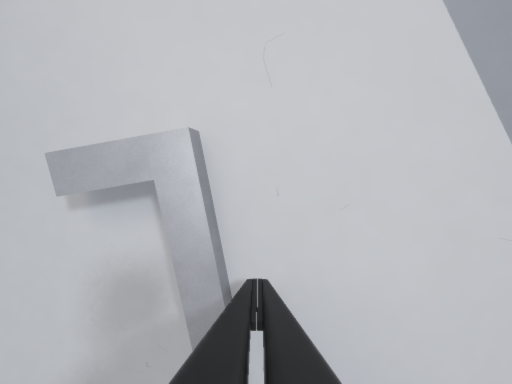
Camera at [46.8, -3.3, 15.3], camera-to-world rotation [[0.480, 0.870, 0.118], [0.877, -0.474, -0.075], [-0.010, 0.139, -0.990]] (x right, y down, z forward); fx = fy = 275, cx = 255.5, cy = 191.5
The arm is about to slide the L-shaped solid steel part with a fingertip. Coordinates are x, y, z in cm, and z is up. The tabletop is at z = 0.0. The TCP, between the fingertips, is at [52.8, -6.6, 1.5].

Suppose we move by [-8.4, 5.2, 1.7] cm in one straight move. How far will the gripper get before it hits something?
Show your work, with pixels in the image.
Path of the gripper's tip: [257, 282] to [269, 79]
Height above the table: 1.5 cm to 3.2 cm
Nothing is in the way.
Answer: All the way

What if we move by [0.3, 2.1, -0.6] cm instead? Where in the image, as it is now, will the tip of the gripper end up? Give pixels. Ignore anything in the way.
[294, 264]
